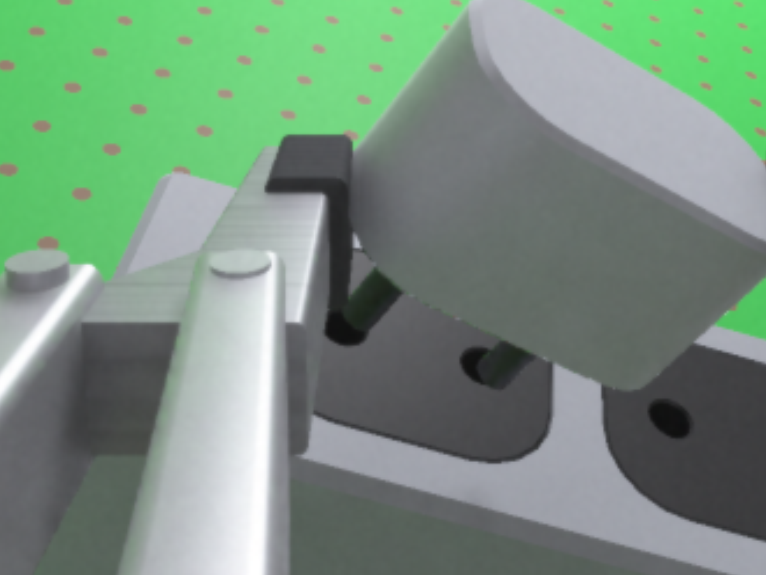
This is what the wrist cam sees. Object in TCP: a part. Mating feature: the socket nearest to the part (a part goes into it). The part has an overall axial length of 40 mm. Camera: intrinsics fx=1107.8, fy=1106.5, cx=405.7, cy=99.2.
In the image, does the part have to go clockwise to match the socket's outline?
Yes.
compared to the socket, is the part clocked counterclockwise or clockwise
counterclockwise
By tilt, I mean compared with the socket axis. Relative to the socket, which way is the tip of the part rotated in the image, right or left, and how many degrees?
Left, 16.2 degrees
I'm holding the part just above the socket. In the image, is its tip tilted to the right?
No
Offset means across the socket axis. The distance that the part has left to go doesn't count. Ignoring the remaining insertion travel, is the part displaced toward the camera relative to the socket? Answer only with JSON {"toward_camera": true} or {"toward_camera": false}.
{"toward_camera": true}
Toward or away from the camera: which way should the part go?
Away from the camera
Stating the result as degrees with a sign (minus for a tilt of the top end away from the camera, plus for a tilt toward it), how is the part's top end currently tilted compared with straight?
-7.8°
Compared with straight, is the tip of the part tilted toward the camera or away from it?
The tip is tilted 7.8° toward the camera.
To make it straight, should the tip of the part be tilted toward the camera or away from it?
The tip should be tilted 7.8° away from the camera.
